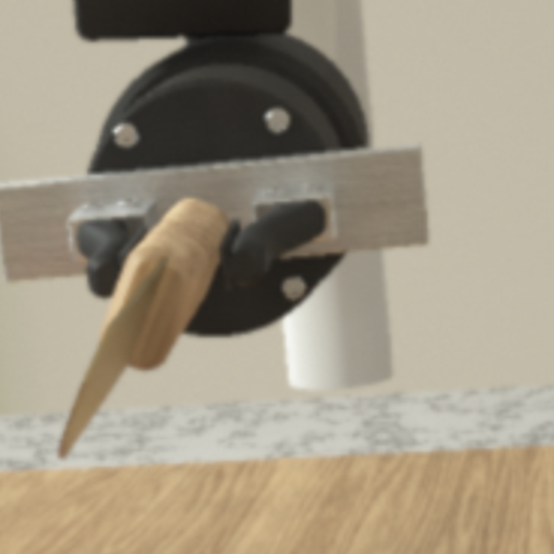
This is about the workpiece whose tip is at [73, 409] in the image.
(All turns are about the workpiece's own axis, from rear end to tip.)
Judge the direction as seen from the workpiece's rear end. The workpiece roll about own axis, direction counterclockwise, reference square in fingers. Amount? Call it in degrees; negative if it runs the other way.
+28
